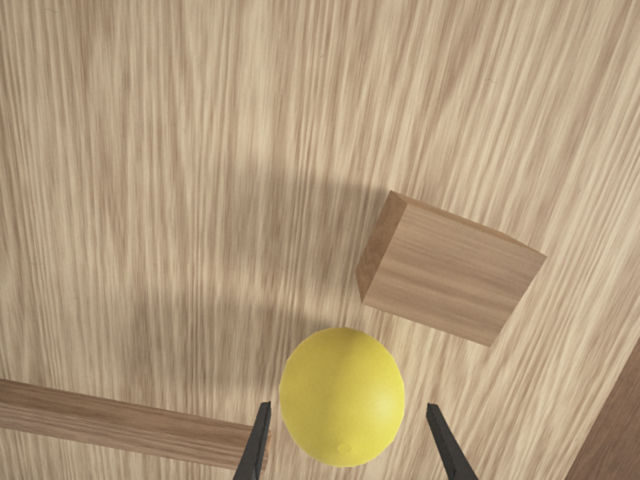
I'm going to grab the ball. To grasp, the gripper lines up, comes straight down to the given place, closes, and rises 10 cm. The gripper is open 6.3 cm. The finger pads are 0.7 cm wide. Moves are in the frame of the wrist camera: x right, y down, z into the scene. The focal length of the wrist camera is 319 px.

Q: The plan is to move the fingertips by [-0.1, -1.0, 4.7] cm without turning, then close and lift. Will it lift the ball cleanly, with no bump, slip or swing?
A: No.

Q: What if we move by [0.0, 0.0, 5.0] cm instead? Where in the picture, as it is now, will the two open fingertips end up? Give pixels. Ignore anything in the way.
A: [284, 360] and [396, 361]

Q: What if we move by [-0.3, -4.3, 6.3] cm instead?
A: [281, 282] and [386, 282]
